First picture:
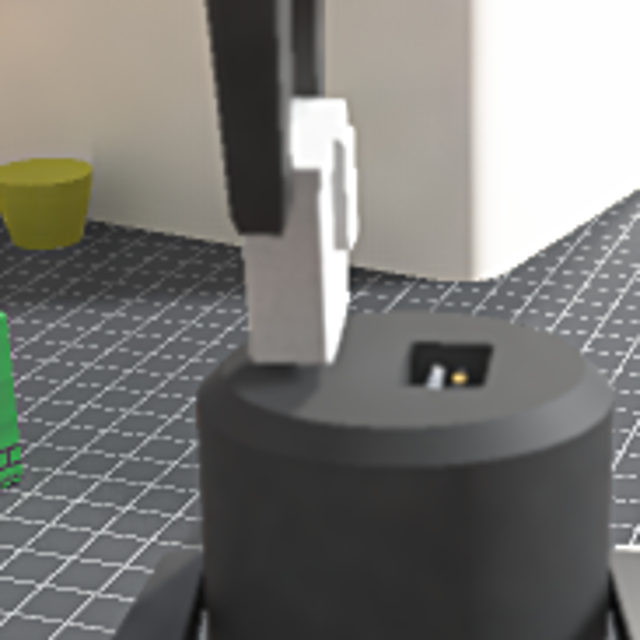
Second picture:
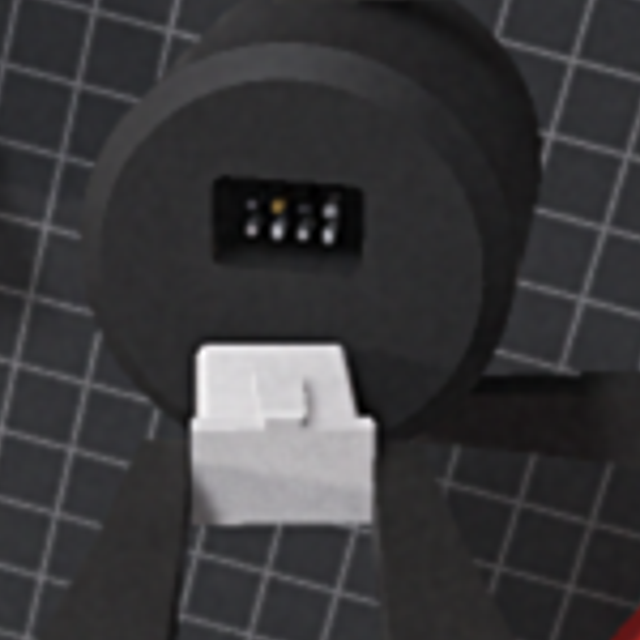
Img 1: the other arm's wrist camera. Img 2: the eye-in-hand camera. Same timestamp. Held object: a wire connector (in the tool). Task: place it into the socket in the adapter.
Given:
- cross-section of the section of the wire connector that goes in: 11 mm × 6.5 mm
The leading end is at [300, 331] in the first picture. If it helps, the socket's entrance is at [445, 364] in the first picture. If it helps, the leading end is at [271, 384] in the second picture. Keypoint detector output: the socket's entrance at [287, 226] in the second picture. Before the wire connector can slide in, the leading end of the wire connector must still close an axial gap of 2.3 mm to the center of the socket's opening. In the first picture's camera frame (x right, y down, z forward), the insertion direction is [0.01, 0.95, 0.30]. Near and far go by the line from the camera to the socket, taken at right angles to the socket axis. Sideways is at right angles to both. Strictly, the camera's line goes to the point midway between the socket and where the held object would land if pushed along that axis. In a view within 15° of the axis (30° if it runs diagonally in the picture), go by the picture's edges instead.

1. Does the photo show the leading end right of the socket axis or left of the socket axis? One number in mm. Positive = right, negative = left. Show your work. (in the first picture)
Leading end at [300, 331], socket at [445, 364]
Gap along the axis ≈ 2.3 mm
Pushed straight in, it lands at [301, 358]
Its miss has a component of 144.4 px left
Scale that way ≈ 12.16 px/mm
Offset = 144.4 / 12.16 = 11.9 mm
Answer: -11.9
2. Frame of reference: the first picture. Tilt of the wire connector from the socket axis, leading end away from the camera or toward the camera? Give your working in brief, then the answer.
If it were straight, the wire connector would be seen about 73° from end-on
It's seen about 60° from end-on
Its tail end leans 73 - 60 = 13° toward the camera, so its leading end points away from the camera
Answer: Away
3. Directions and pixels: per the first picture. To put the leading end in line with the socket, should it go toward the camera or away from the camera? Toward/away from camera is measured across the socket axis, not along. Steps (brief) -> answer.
The first picture: leading end at [300, 331], socket at [445, 364]
The second picture: leading end at [271, 384], socket at [287, 226]
Let g be the gap along the axis, d the offset away from the first picture's camera, and s the offset to the right in the first picture
s ≈ -11.9 mm
In the first picture it looks 2.7 mm out along the axis: 0.95 g + 0.31 d + 0.01 s = 2.7
In the second picture it looks 5.2 mm across the axis (right is positive): -0.81 d - 0.58 s = 5.2
Solving: g = 2.3 mm, d = 2.1 mm
Answer: Toward
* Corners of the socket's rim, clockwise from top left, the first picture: [410, 341], [495, 343], [484, 389], [392, 386]
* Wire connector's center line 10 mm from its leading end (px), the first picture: [294, 222]
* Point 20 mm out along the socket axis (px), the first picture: [445, 120]
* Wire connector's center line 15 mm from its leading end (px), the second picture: [280, 461]
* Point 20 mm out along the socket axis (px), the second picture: [235, 313]
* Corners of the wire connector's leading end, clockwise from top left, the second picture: [199, 345], [343, 344], [341, 424], [199, 424]
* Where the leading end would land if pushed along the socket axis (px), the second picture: [276, 374]
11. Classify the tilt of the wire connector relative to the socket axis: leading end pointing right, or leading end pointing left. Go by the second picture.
Left
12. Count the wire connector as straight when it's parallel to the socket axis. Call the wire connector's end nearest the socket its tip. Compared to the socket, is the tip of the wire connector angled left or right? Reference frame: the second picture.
Left.
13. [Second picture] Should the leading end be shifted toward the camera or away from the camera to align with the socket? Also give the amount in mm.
Toward, 11.1 mm
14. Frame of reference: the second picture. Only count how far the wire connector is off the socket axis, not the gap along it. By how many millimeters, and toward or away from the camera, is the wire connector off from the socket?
11.1 mm away from the camera.
